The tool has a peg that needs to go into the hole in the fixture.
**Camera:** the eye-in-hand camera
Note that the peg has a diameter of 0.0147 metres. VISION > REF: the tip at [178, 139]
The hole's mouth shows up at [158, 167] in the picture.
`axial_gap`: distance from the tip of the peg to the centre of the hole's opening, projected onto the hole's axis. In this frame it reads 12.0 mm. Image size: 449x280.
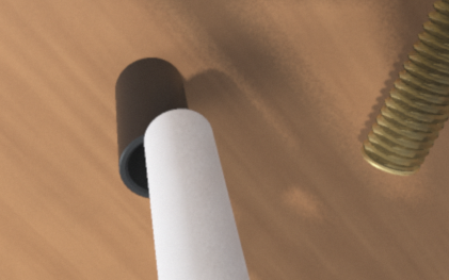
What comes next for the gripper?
Shift the peg 5.3 mm to the left and 13.8 mm away from the viewer. Then guide it straight in.
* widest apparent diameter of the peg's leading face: 69 px
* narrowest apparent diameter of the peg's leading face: 58 px
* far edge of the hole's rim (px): [162, 192]
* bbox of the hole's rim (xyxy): [127, 140, 190, 192]
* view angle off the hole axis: 32°
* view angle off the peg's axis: 30°
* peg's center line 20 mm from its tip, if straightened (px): [187, 190]
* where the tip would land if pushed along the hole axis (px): [173, 113]
